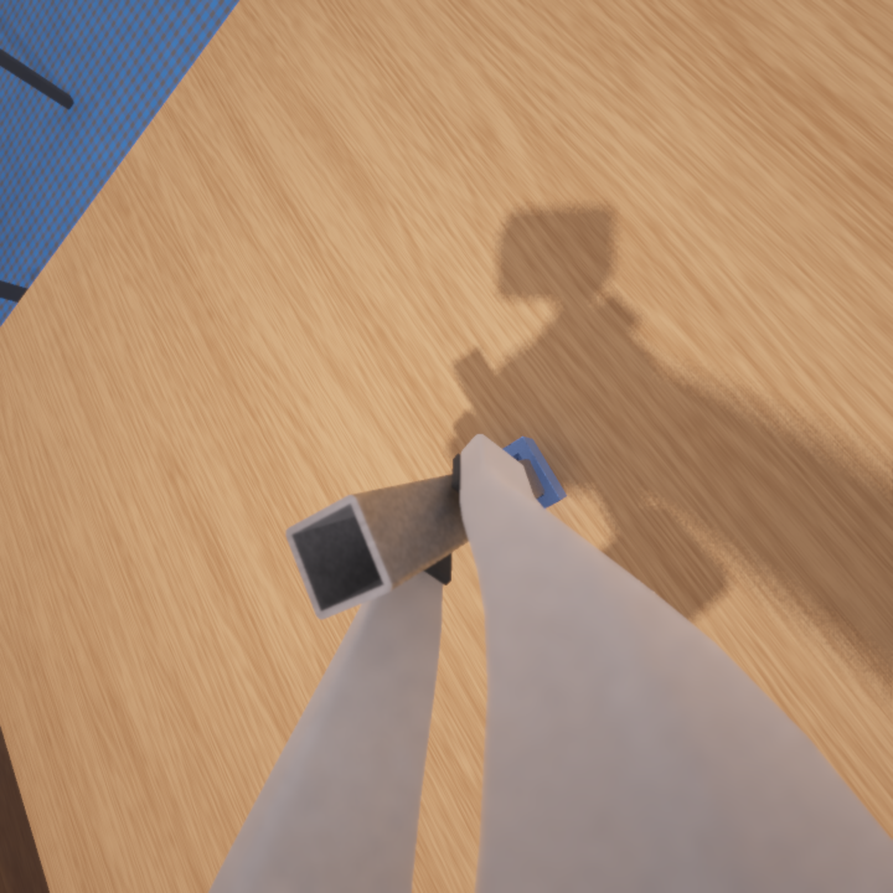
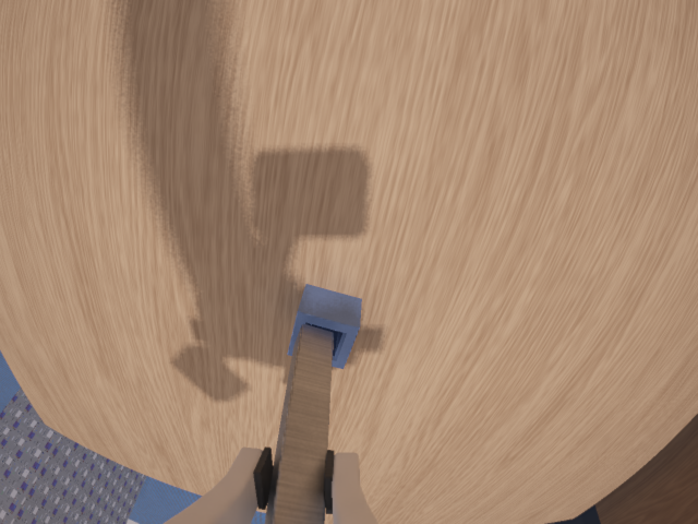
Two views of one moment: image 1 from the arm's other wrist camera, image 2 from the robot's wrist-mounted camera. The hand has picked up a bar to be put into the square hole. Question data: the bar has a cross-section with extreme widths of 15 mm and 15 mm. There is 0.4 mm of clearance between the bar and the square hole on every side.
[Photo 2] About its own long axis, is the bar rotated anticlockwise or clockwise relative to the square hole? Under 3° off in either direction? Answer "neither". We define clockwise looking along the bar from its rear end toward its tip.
Clockwise
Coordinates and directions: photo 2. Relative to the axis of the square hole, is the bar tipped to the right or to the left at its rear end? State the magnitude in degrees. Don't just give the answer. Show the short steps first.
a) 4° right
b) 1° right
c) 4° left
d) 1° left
Tip at [313, 339]
50 mm back along its center line: [302, 431]
If it were straight, that would be at [293, 431]
The difference has a component of 9.3 px to the right
At about 2.86 px/mm, that's 9.3 / 2.86 = 3.3 mm
Its rear end leans asin(3.3 / 50) = 4° that way, so its tip points to the left
=> a
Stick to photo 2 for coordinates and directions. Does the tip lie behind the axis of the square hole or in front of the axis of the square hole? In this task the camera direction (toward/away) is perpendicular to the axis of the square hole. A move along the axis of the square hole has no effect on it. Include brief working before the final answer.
Photo 2: tip at [313, 339], square hole at [321, 342]
Photo 1: tip at [519, 483], square hole at [510, 485]
Let g be the gap along the axis, d the offset away from photo 2's camera, and s the offset to the right in photo 2
s ≈ -3.9 mm
In photo 2 it looks -0.5 mm out along the axis: 0.68 g + 0.73 d + 0.01 s = -0.5
In photo 1 it looks 0.0 mm across the axis (down is positive): -0.94 d + 0.35 s = 0.0
Solving: g = 0.9 mm, d = -1.5 mm
=> In front
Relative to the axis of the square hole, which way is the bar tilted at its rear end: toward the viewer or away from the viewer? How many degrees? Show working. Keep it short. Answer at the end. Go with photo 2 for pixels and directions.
If it were straight, the bar would be seen about 43° from end-on
It's seen about 42° from end-on
Its rear end leans 43 - 42 = 1° toward the viewer, so its tip points away from the viewer
=> 1° toward
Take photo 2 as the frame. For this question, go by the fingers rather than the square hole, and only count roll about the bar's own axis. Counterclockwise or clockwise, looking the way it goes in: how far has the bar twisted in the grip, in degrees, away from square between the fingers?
clockwise, 20 degrees
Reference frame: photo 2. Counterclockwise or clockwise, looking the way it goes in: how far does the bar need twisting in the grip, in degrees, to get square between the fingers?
counterclockwise, 20 degrees
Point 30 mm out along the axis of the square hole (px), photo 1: [489, 490]
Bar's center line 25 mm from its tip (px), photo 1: [501, 490]
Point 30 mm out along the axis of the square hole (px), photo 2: [311, 392]
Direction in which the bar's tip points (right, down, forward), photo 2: [0.00, -0.48, 0.88]
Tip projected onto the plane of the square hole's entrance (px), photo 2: [313, 338]
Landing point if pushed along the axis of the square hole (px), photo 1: [520, 483]
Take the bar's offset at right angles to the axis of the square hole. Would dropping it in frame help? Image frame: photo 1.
Yes
